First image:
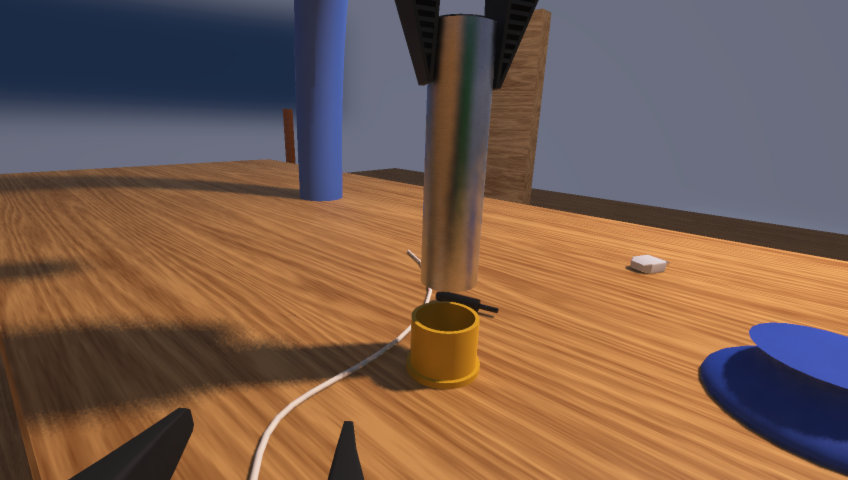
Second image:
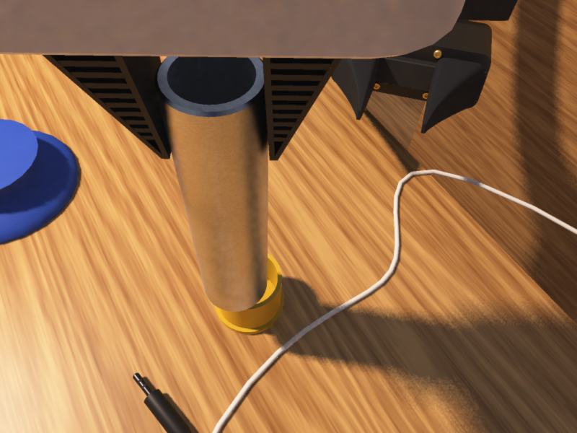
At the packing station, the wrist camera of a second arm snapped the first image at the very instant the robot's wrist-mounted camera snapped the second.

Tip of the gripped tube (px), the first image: (448, 280)
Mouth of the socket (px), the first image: (445, 316)
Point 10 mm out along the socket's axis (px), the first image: (446, 298)
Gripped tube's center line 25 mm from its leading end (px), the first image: (451, 234)
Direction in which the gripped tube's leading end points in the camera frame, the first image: [-0.03, 0.96, 0.29]
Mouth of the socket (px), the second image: (248, 277)
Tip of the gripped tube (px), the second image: (235, 281)
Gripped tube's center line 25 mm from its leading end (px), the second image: (232, 255)
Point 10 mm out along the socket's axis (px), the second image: (247, 268)
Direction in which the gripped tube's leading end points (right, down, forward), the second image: [-0.04, 0.57, 0.82]
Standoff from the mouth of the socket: 15.0 mm
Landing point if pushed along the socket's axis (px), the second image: (237, 295)
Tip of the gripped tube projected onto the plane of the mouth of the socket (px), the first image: (447, 306)

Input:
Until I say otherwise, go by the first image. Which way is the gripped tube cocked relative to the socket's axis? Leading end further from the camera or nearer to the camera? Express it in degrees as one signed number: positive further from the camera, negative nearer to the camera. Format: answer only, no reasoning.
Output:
0

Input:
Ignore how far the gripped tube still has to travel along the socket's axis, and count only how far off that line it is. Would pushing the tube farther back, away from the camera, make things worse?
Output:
Yes

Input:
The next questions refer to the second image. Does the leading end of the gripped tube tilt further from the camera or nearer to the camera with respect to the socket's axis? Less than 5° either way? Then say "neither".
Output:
neither
